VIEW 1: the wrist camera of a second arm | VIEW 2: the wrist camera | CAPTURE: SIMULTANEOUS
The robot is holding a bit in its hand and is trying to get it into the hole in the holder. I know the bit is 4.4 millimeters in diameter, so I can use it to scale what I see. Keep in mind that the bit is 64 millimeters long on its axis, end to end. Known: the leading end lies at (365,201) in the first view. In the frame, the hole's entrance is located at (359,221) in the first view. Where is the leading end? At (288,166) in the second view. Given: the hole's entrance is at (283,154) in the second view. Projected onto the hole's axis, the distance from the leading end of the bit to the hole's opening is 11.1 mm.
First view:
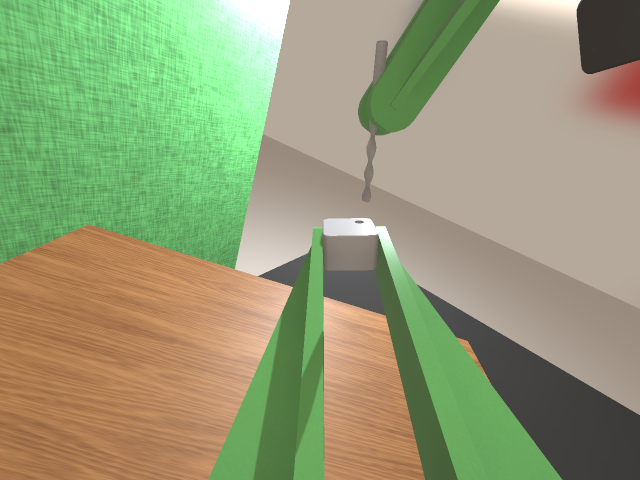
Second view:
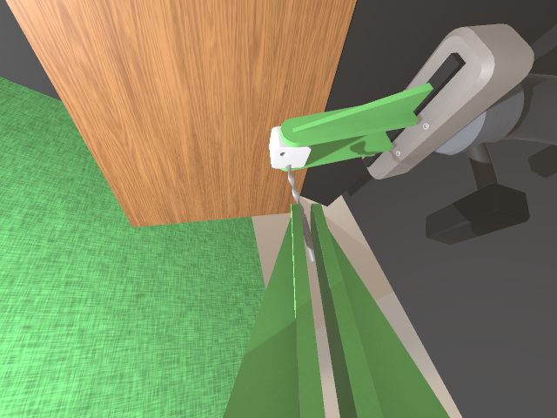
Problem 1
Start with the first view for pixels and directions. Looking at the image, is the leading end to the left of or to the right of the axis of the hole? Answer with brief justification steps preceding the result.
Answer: Leading end at (365,201), hole at (359,221)
Gap along the axis ≈ 11.1 mm
Pushed straight in, it lands at (364,222)
Its miss has a component of 5.7 px right
Scale that way ≈ 1.98 px/mm
Offset = 5.7 / 1.98 = 2.9 mm
Final answer: right
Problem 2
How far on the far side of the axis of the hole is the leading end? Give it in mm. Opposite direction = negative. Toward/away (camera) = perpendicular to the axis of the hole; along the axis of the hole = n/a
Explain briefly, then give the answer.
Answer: The first view: leading end at (365,201), hole at (359,221)
The second view: leading end at (288,166), hole at (283,154)
Let g be the gap along the axis, d the offset away from the first view's camera, and s the offset to the right in the first view
s ≈ 2.9 mm
In the first view it looks 10.2 mm out along the axis: 0.95 g + 0.32 d = 10.2
In the second view it looks 1.9 mm across the axis (right is positive): -0.93 d + 0.37 s = 1.9
Solving: g = 11.0 mm, d = -0.9 mm
Final answer: -0.9
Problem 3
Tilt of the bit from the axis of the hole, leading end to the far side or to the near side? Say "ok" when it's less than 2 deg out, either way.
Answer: far side
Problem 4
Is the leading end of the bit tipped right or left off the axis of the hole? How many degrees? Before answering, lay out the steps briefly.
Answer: Leading end at (365,201)
50 mm back along its center line: (378,83)
If it were straight, that would be at (371,84)
The difference has a component of 6.6 px right
At about 2.48 px/mm, that's 6.6 / 2.48 = 2.7 mm
Its tail end leans asin(2.7 / 50) = 3° that way, so its leading end points left
Final answer: left, 3 deg
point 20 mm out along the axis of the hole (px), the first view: (360,182)
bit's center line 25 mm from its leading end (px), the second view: (297,199)
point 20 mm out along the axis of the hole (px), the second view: (287,180)
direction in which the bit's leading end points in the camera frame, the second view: [-0.22, -0.90, 0.37]
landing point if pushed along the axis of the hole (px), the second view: (286,151)
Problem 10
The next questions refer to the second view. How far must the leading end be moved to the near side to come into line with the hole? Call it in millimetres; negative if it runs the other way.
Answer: -2.3
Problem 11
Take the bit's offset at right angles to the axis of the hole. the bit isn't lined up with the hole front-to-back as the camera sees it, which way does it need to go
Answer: back, away from the camera
